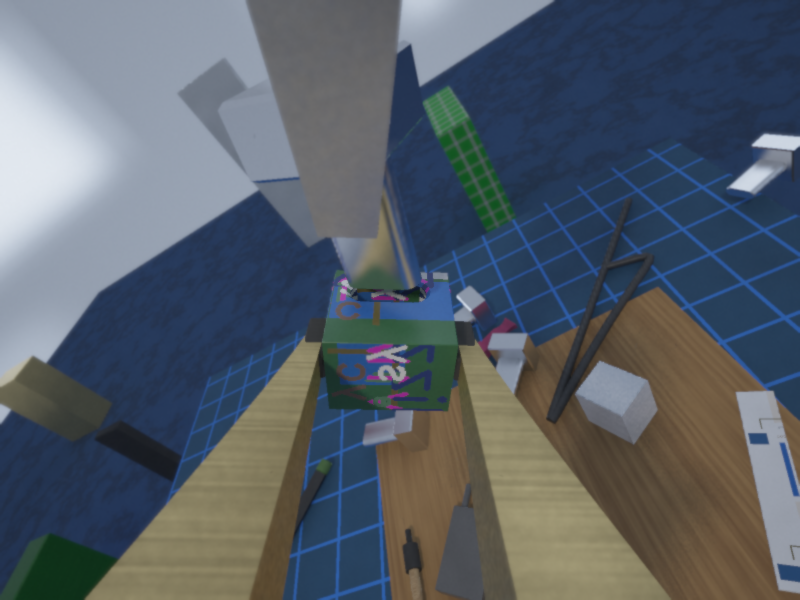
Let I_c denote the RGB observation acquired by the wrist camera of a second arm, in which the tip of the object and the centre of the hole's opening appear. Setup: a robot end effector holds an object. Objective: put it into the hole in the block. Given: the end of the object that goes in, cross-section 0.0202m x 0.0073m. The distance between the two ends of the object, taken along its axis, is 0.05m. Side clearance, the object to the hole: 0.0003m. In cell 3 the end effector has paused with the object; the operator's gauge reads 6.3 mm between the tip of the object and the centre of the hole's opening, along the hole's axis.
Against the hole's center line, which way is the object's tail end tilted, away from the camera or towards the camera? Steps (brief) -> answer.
Tip at (384, 281)
10 mm back along its center line: (374, 248)
If it were straight, that would be at (385, 248)
The difference has a component of 0.6 px away from the camera
At about 2.21 px/mm, that's 0.6 / 2.21 = 0.3 mm
Its tail end leans asin(0.3 / 10) = 2° that way, so its tip points towards the camera
Final answer: Away
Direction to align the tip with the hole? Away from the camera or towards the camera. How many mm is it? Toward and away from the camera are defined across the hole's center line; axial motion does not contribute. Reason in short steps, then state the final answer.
Tip at (384, 281), hole at (388, 290)
Gap along the axis ≈ 6.3 mm
Pushed straight in, it lands at (384, 300)
Its miss has a component of 10.1 px towards the camera
Scale that way ≈ 2.3 px/mm
Offset = 10.1 / 2.3 = 4.4 mm
Final answer: Away, 4.4 mm
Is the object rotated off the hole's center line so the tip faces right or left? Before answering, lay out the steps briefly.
Tip at (384, 281)
10 mm back along its center line: (374, 248)
If it were straight, that would be at (385, 248)
The difference has a component of 10.9 px left
At about 4.14 px/mm, that's 10.9 / 4.14 = 2.6 mm
Its tail end leans asin(2.6 / 10) = 15° that way, so its tip points right
Final answer: Right
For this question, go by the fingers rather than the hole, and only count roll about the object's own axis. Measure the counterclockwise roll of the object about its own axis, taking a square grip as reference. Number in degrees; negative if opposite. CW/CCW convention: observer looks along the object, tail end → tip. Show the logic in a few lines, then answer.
Across its tip, its midline runs from (350, 280) to (421, 282)
Square in the fingers, that would run from (347, 288) to (422, 274)
So it's rolled about 20° clockwise
Final answer: -20
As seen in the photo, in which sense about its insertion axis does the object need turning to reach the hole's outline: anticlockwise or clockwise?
anticlockwise
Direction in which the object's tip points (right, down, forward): [0.23, 0.77, 0.59]
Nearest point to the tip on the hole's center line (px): (388, 271)
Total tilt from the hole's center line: 15°
